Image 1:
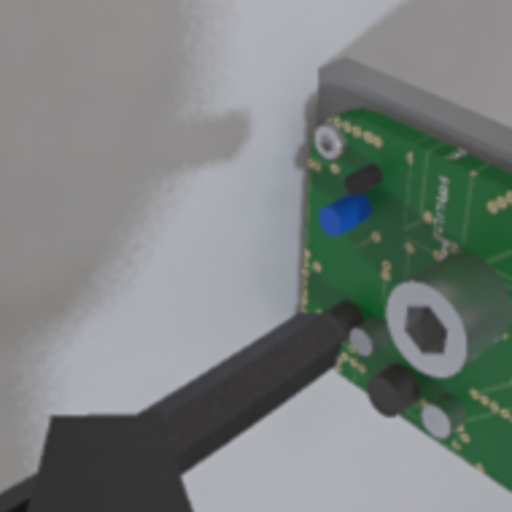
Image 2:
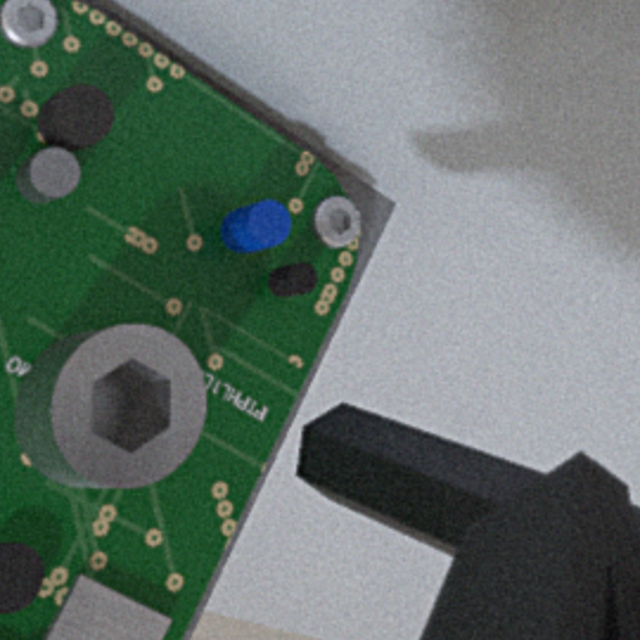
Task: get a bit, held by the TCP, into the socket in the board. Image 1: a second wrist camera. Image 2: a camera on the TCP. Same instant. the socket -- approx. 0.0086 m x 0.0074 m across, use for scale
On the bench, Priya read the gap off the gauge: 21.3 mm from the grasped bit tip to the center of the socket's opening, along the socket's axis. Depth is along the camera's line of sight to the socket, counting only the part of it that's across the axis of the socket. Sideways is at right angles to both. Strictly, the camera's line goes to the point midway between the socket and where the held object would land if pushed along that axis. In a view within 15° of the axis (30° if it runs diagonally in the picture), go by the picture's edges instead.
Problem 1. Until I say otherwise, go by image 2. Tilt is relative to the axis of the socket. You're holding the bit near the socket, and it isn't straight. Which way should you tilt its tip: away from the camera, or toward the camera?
away
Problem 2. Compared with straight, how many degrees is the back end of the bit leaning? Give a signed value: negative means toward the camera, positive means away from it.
+1.8°
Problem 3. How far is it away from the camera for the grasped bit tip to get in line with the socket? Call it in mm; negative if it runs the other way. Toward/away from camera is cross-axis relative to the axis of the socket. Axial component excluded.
-9
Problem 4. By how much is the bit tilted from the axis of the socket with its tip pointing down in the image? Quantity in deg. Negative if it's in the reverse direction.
-11.6
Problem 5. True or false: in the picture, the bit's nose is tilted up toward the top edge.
True
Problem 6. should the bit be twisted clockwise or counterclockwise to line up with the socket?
counterclockwise
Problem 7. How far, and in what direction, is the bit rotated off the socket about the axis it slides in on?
4.4 degrees clockwise
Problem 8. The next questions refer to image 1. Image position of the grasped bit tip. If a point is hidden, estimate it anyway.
(319, 337)
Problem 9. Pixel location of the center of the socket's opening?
(425, 330)
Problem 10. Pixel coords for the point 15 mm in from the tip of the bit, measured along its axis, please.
(241, 391)
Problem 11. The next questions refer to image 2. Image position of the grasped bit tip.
(332, 449)
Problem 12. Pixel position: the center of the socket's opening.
(131, 405)
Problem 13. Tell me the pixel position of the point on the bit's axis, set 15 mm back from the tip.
(431, 489)
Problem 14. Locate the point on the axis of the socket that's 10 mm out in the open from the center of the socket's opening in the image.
(174, 401)
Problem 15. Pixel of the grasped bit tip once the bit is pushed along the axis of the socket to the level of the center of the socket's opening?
(225, 451)
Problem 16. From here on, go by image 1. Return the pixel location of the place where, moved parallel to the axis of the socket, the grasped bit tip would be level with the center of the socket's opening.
(431, 268)
